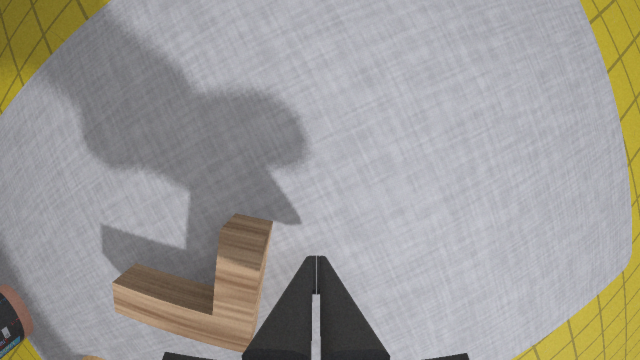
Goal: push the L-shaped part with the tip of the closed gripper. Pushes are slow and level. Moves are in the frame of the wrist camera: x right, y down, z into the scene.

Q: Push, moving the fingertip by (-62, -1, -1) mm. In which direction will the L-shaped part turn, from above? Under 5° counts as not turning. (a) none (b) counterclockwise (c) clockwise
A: b
